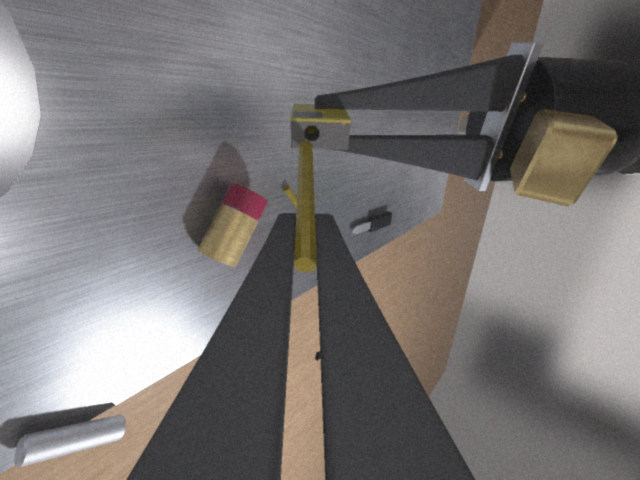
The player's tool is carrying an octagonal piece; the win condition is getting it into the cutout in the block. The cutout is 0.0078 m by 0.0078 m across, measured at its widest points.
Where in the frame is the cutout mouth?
(311, 133)

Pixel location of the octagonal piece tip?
(305, 147)

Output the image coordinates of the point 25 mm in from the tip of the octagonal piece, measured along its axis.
(305, 171)

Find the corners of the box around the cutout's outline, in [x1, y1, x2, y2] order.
[304, 125, 319, 141]

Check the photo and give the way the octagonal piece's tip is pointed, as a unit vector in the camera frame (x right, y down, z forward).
[-0.04, -0.67, 0.74]

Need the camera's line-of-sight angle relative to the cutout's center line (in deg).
14

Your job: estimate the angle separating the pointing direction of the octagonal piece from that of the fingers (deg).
8

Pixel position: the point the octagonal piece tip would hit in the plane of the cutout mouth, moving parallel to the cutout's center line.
(305, 145)

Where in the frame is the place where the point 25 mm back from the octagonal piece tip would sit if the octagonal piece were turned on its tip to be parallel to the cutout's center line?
(305, 164)

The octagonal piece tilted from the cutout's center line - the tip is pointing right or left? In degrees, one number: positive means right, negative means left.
0

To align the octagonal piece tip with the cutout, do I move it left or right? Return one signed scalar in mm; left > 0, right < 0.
-3.2

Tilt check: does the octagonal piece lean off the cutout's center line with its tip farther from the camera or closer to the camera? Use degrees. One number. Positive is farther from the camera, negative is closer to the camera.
-8

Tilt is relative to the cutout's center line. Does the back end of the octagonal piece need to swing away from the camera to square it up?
No

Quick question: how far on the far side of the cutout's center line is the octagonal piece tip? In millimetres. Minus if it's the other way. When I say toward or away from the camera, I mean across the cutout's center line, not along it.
6.1

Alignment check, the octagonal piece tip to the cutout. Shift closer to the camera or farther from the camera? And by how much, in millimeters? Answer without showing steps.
6.1 mm closer
